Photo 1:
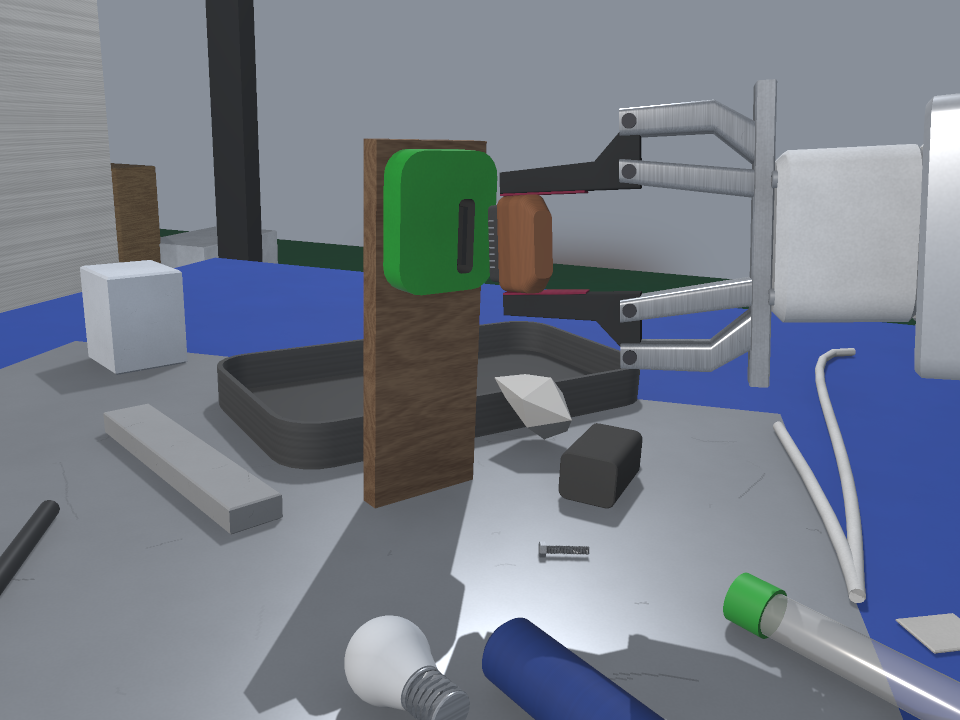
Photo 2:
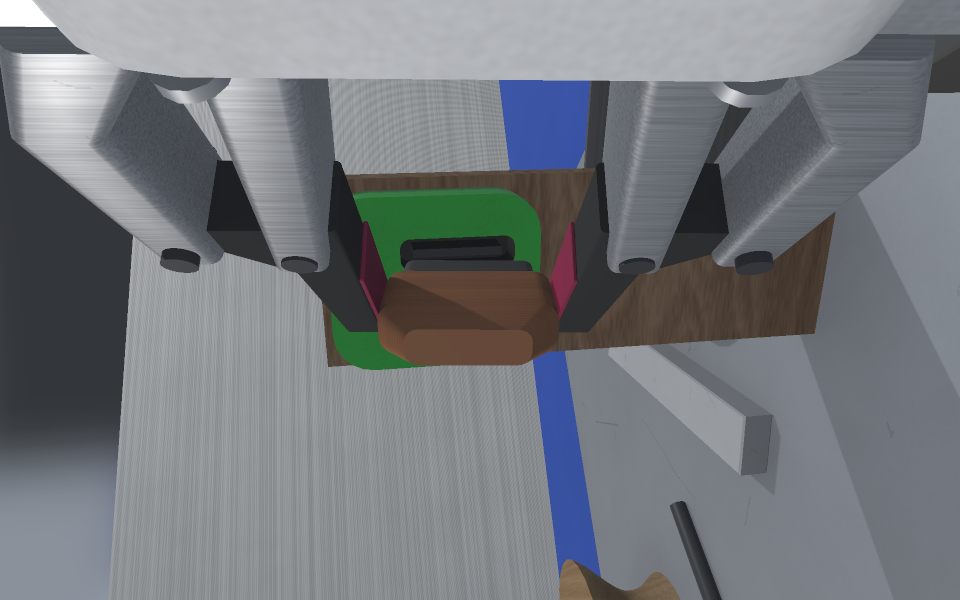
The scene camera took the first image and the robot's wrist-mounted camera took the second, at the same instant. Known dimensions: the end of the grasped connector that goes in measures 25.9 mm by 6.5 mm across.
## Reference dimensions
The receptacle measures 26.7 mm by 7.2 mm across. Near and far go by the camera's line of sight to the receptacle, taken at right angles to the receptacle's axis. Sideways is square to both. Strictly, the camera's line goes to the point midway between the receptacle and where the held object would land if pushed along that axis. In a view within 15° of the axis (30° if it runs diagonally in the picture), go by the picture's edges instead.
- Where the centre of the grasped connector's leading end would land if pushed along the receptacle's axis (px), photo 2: [458, 253]
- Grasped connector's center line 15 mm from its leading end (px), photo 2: [468, 308]
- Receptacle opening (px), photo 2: [458, 252]
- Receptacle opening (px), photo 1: [466, 236]
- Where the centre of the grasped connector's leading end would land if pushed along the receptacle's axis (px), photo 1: [465, 236]
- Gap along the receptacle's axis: 0.0176 m
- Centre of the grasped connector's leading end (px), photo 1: [496, 243]
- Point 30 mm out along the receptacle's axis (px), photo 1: [520, 249]
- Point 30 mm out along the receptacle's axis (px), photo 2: [477, 290]
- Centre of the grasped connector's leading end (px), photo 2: [468, 274]
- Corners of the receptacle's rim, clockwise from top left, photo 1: [459, 199], [475, 198], [472, 272], [456, 274]
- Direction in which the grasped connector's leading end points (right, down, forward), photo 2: [-0.01, -0.46, 0.89]
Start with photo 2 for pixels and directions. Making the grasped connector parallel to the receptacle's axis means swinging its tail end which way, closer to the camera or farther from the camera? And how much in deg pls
5 degrees closer
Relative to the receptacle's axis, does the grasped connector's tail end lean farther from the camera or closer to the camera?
Farther
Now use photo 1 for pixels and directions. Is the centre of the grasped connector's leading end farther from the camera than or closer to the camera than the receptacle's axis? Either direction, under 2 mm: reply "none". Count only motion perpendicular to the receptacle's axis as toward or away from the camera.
none
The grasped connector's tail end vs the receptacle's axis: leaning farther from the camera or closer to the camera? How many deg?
11 degrees closer
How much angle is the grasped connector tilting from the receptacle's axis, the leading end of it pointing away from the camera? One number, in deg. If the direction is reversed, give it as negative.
11
